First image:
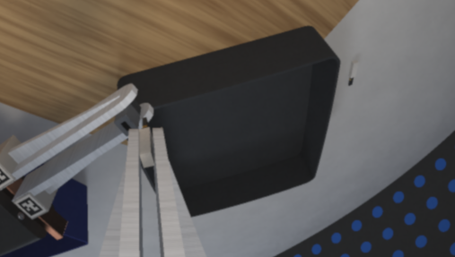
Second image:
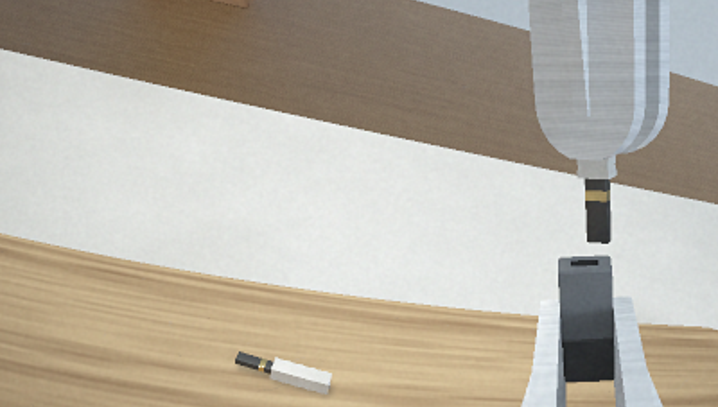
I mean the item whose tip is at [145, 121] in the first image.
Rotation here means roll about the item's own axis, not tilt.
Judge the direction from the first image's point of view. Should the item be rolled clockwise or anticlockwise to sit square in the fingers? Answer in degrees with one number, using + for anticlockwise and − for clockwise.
-13
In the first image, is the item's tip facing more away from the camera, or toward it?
Away
